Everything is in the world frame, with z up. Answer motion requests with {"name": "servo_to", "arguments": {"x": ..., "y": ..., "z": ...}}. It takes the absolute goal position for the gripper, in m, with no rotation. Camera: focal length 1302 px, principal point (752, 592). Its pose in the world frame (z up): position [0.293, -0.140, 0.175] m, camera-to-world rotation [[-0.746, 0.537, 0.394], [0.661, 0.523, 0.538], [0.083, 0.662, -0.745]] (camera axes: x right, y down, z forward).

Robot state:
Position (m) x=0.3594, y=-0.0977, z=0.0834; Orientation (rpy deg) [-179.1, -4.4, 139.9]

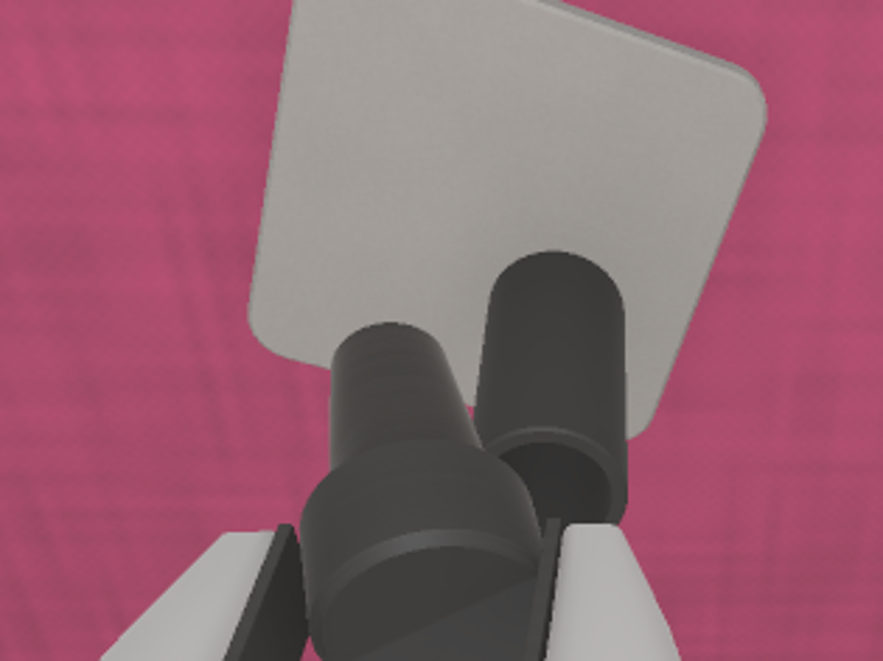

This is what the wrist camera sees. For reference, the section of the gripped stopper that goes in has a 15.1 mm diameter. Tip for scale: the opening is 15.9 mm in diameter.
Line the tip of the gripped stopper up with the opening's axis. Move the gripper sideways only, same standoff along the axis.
{"name": "servo_to", "arguments": {"x": 0.3642, "y": -0.0717, "z": 0.0834}}
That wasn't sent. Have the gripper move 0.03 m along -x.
{"name": "servo_to", "arguments": {"x": 0.3294, "y": -0.0977, "z": 0.0834}}
